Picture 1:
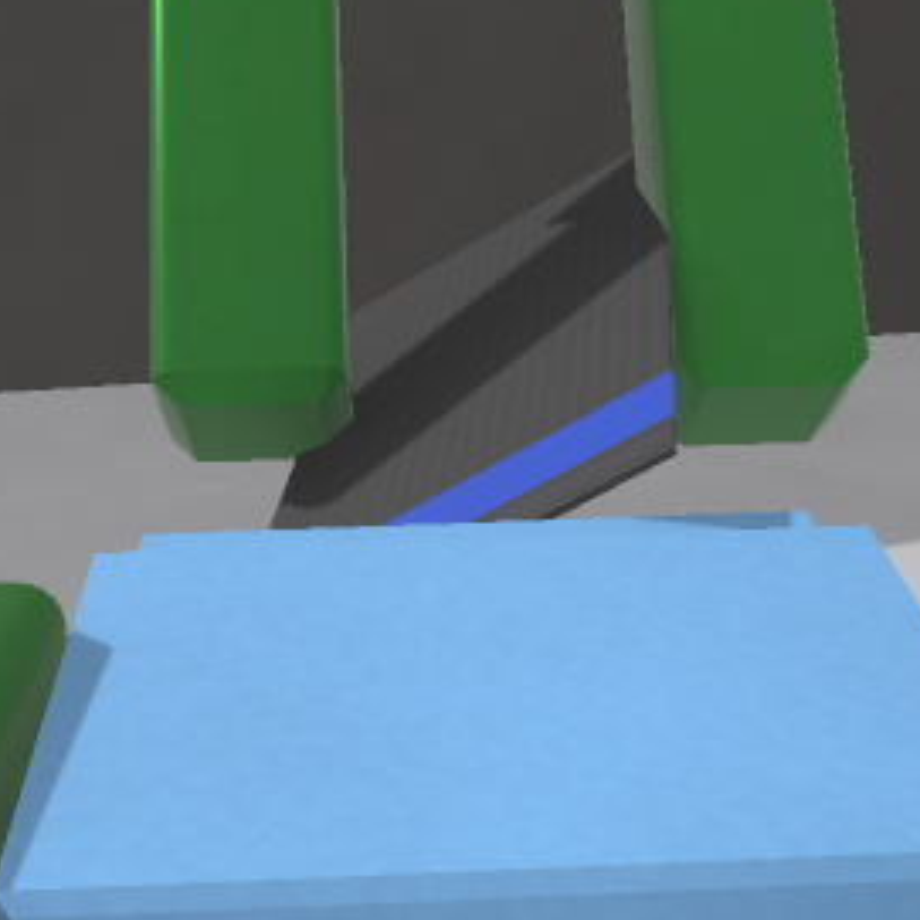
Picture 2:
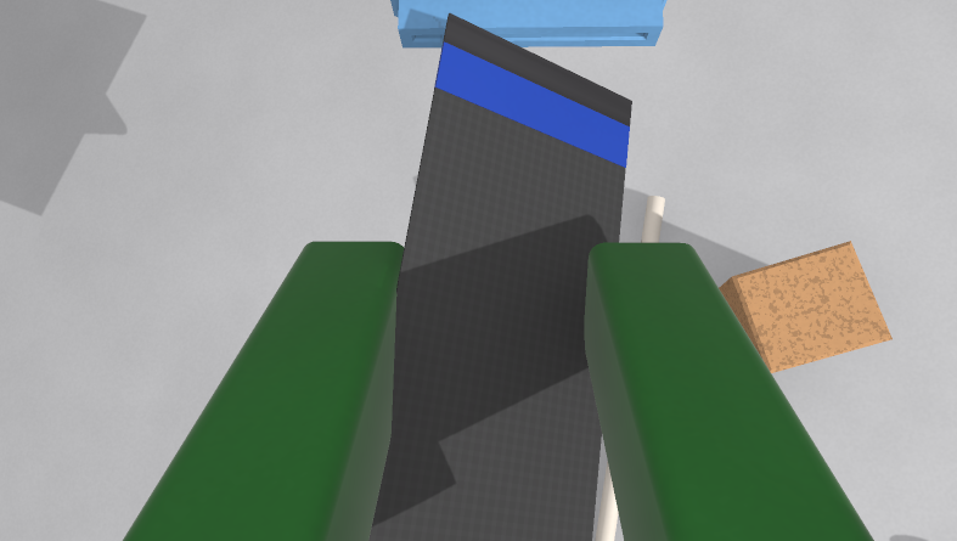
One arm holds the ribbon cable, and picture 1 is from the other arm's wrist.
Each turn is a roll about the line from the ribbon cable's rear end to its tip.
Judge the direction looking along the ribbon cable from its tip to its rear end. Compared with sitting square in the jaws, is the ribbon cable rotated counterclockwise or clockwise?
counterclockwise

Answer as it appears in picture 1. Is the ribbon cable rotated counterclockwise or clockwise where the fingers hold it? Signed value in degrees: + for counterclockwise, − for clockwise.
31.5
